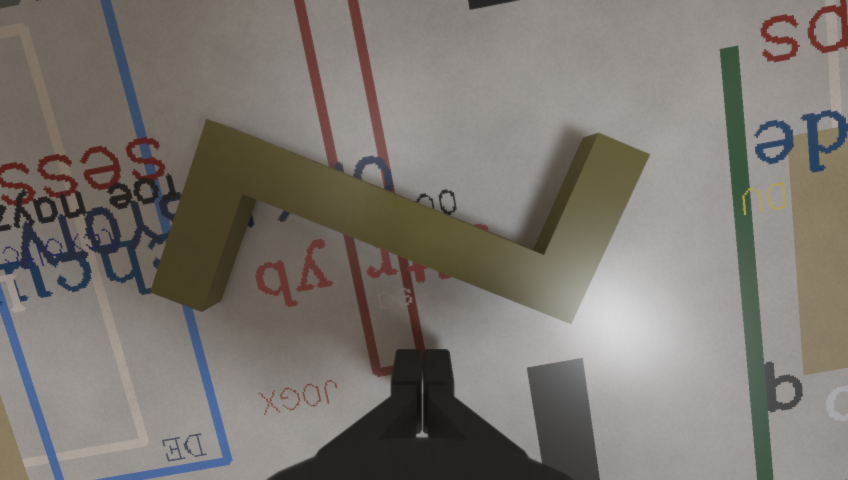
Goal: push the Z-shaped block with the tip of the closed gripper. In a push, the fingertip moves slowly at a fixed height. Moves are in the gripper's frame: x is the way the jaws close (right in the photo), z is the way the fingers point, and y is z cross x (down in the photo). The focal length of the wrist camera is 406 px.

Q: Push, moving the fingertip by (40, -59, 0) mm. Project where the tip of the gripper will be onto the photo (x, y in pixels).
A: (565, 176)

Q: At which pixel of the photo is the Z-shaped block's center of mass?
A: (396, 223)

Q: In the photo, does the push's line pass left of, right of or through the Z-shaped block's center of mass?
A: Right of it

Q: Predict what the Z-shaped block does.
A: It slides, and turns counterclockwise by about 30° (seen from above).
